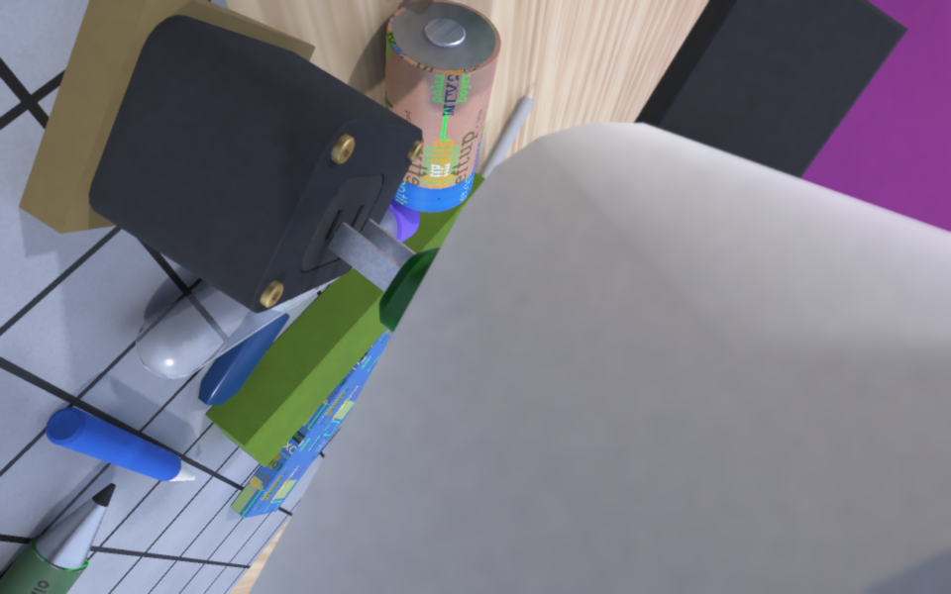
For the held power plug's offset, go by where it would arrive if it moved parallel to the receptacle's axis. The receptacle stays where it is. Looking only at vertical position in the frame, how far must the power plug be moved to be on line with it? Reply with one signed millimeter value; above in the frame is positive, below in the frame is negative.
+1.4 mm
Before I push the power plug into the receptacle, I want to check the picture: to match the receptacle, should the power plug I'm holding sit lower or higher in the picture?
higher
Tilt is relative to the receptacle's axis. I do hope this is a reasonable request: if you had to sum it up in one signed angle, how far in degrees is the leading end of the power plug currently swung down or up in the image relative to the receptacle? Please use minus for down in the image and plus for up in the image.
+6°
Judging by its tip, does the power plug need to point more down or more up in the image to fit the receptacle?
down
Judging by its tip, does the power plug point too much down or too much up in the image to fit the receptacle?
up
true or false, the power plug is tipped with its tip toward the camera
false
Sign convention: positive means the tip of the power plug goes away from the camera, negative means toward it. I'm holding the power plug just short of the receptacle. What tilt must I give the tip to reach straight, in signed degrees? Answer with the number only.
-4
